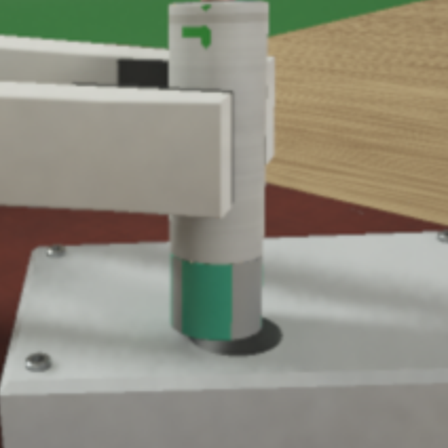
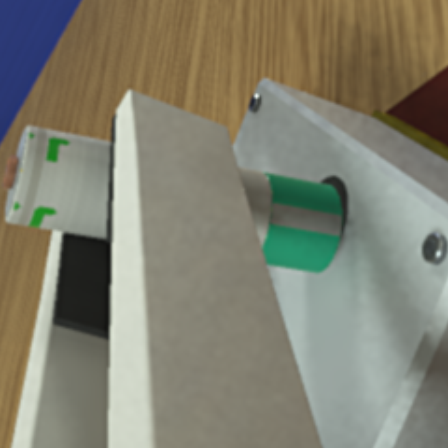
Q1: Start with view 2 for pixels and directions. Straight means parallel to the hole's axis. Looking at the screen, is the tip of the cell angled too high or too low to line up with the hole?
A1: Too high
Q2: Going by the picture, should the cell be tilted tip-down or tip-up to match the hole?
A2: tip-down
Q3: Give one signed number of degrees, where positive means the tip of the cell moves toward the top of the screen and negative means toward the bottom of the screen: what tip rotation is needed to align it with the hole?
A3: -6
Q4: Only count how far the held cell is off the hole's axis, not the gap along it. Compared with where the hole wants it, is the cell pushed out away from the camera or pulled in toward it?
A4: Pulled in
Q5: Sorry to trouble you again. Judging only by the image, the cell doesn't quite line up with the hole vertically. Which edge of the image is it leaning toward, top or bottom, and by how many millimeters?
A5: Bottom, 1.6 mm
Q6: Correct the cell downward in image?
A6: No
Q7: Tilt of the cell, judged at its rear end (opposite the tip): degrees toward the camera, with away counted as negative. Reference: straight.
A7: -3°
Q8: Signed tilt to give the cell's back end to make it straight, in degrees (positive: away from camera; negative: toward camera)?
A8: -3°
